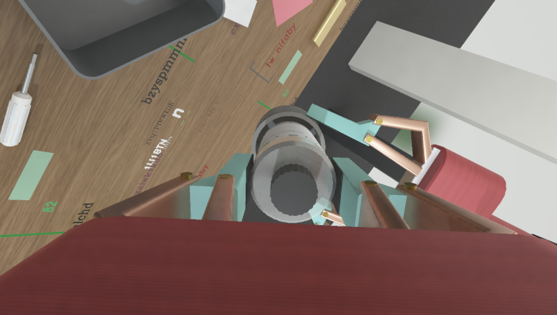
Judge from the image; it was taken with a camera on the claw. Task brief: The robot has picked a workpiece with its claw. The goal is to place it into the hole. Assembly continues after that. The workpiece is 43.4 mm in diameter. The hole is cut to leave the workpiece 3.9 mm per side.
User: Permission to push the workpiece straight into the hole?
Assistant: Yes. It's lined up and straight, so push it straight in.
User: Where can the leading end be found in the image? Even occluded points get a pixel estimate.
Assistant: [288, 149]
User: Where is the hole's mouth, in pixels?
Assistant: [288, 148]
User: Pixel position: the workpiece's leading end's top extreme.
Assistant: [288, 123]
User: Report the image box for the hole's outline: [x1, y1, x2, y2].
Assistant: [255, 116, 321, 180]
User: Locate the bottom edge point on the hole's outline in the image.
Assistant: [287, 180]
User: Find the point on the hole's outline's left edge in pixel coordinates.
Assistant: [255, 148]
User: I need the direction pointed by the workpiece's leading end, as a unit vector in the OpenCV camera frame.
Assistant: [0.01, -0.23, 0.97]
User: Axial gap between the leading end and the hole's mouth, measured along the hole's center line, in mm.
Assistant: Unclear when looking along the axis: probably 0 to 3 mm. A look from the side would settle it.
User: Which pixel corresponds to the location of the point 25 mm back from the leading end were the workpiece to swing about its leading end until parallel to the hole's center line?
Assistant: [289, 156]
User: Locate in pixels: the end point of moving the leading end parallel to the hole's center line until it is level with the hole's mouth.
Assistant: [288, 148]
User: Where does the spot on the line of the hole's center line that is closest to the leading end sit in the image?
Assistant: [288, 149]
